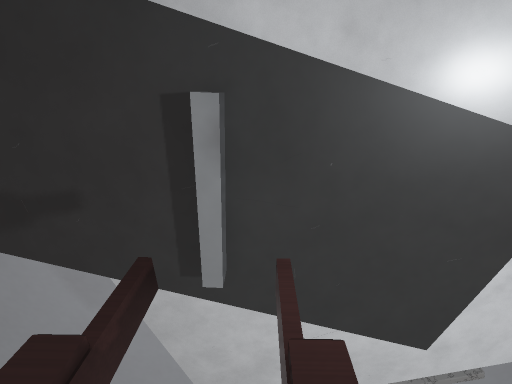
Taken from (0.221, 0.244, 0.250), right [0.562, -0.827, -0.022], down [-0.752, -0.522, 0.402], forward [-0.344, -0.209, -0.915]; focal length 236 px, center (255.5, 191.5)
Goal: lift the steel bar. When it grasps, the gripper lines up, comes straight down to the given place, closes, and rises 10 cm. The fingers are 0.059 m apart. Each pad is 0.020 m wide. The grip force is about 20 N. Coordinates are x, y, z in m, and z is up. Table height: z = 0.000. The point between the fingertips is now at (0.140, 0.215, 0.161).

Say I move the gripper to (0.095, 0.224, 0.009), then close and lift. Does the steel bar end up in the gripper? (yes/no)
yes

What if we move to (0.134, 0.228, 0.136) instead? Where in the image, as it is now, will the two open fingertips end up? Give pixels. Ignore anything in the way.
(148, 237) and (249, 238)

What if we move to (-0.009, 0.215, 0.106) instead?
(112, 332) and (176, 333)
